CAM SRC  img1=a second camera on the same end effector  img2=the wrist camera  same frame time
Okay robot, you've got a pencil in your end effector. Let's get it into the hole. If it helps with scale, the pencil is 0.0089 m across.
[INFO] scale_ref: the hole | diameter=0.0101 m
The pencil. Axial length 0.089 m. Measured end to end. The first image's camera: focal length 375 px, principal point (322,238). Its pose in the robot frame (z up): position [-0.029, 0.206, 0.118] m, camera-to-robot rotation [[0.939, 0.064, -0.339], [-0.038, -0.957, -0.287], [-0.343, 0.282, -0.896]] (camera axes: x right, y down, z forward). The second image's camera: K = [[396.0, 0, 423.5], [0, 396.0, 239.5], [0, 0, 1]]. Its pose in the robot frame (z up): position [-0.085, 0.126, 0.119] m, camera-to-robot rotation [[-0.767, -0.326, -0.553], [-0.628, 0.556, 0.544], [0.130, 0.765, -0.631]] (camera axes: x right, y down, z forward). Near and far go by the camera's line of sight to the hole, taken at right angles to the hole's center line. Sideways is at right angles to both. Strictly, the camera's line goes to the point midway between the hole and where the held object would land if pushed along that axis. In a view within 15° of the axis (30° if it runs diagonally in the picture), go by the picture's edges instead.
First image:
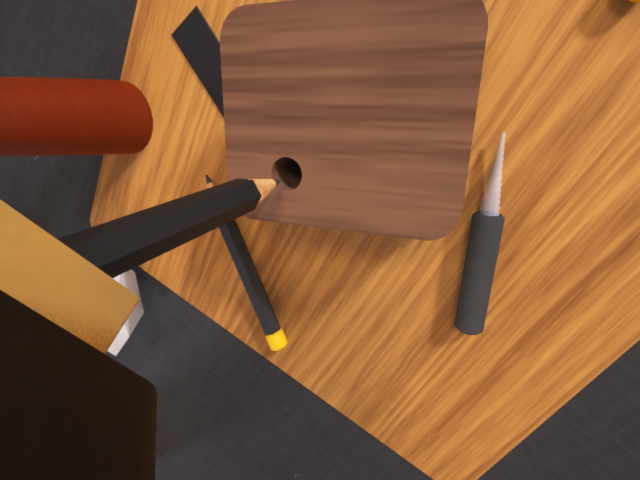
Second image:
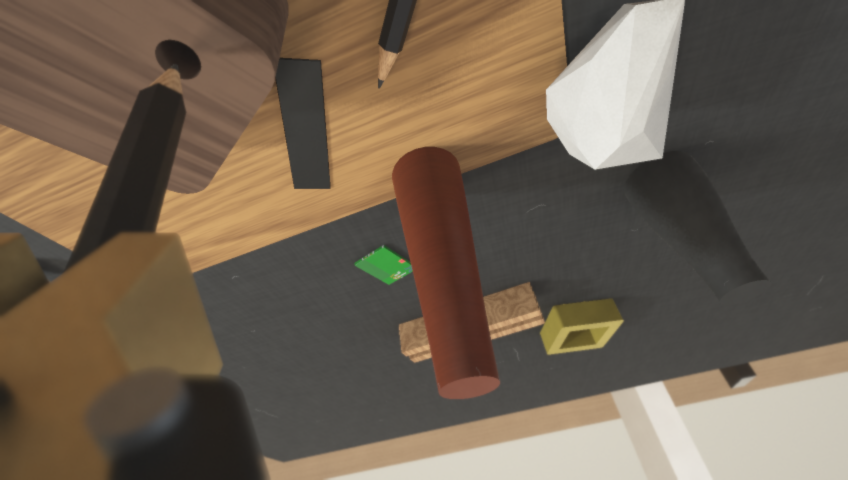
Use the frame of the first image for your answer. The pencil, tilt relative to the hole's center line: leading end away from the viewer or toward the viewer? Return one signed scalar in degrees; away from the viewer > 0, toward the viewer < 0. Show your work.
Leading end at (279,180)
50 mm back along its center line: (136,238)
If it were straight, that would be at (149,222)
The difference has a component of 19.2 px away from the viewer
At about 4.18 px/mm, that's 19.2 / 4.18 = 4.6 mm
Its rear end leans asin(4.6 / 50) = 5° that way, so its leading end points toward the viewer
Answer: -5
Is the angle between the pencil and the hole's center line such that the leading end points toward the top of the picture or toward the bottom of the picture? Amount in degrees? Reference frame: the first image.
2° up
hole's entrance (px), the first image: (286,174)
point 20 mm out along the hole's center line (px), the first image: (252,184)
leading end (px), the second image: (175,65)
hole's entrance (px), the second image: (178,60)
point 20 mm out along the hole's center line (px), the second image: (154,104)
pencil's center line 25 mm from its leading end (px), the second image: (156,125)
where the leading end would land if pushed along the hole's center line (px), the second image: (180,56)
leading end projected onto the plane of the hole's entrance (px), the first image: (286,178)
